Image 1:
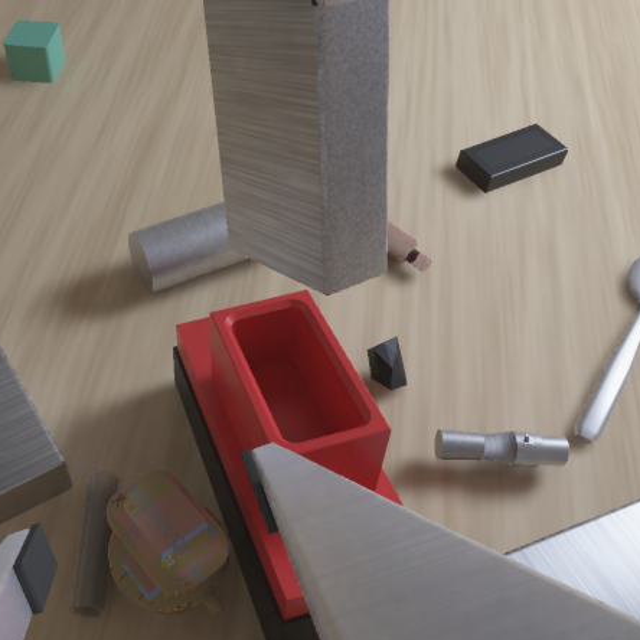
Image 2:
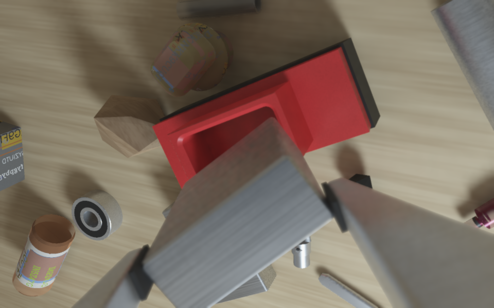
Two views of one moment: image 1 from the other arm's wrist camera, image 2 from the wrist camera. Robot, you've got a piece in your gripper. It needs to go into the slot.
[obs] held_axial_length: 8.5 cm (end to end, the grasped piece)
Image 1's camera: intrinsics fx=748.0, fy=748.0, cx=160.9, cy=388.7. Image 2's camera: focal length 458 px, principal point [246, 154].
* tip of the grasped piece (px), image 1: [302, 260]
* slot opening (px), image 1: [293, 365]
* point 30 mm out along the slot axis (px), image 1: [300, 296]
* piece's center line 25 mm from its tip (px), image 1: [298, 178]
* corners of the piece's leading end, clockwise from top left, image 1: [230, 249], [282, 231], [385, 273], [327, 296]
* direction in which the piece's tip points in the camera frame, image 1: [0.15, 0.84, 0.52]
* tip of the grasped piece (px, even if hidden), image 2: [242, 169]
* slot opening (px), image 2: [231, 146]
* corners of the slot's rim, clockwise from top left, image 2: [178, 140], [269, 104], [289, 152], [198, 183]
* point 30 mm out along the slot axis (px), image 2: [210, 165]
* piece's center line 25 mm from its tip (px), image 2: [241, 183]
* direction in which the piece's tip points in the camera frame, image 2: [0.01, -0.20, 0.98]
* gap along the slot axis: 30.4 mm
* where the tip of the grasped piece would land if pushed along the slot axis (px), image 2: [260, 148]
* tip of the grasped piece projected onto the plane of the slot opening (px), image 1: [295, 331]
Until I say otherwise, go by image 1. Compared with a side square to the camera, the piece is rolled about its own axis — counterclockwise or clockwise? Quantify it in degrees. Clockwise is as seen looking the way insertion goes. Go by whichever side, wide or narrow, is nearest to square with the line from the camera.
counterclockwise, 36°
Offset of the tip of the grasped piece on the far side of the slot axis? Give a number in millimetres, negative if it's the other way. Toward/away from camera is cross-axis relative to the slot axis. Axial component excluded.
+15.5
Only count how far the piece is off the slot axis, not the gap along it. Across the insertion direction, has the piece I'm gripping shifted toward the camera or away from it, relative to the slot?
It has shifted away from the camera.
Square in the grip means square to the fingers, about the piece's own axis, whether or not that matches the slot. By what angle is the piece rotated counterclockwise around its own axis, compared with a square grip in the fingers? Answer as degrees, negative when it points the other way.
+18
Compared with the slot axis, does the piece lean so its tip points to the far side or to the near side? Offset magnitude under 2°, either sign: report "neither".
near side
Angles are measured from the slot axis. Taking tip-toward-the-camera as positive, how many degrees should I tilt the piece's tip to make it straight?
-17 degrees
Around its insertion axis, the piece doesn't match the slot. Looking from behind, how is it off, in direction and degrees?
Counter-clockwise by 15°
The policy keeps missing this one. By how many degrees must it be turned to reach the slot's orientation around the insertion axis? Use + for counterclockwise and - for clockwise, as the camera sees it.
-15°
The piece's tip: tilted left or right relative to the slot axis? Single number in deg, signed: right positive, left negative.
+8
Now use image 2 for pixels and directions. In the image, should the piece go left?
Yes
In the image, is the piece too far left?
No
